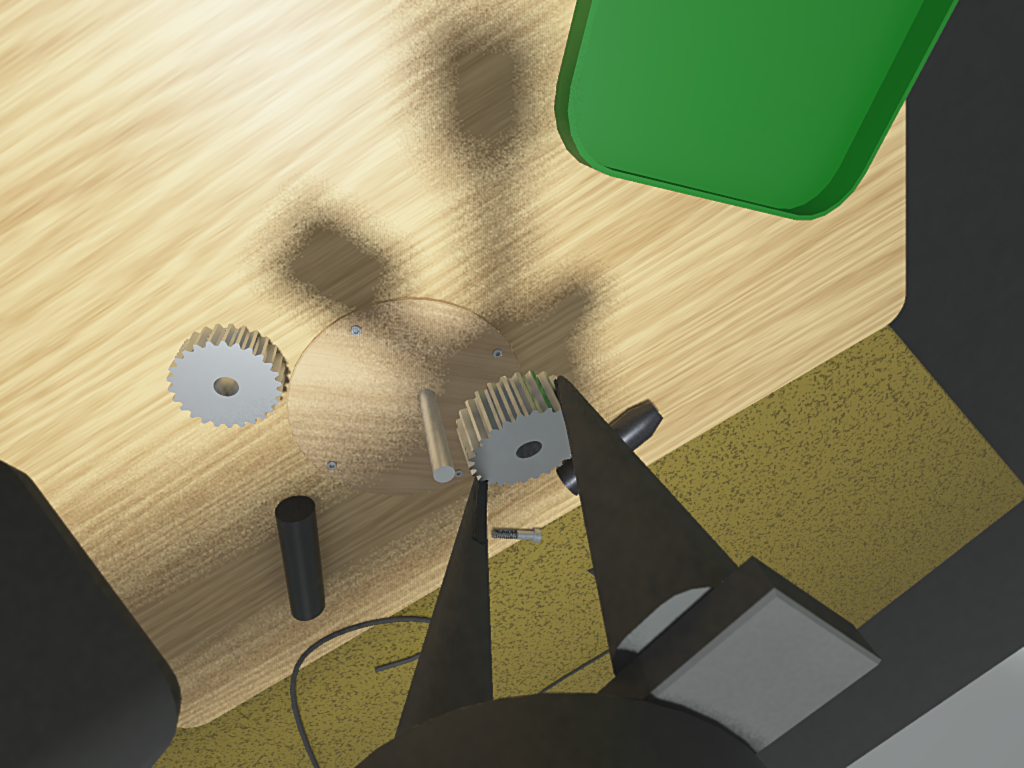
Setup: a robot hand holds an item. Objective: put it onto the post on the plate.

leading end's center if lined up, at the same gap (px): (449, 495)
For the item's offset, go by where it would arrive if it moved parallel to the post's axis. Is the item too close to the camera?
Yes.
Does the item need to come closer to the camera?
No.
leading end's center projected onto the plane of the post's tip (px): (504, 394)
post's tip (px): (444, 474)
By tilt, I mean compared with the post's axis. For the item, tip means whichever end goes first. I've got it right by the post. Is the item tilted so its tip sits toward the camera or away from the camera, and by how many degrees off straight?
Tip toward the camera, 16°
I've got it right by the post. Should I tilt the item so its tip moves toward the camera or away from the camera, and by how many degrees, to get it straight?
Tip away from the camera, 16°
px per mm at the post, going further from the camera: 1.8
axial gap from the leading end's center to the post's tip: 0.0131 m
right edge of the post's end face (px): (454, 470)
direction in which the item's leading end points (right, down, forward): [-0.32, -0.71, 0.62]
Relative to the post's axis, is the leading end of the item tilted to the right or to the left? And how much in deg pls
left, 1°
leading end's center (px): (513, 412)
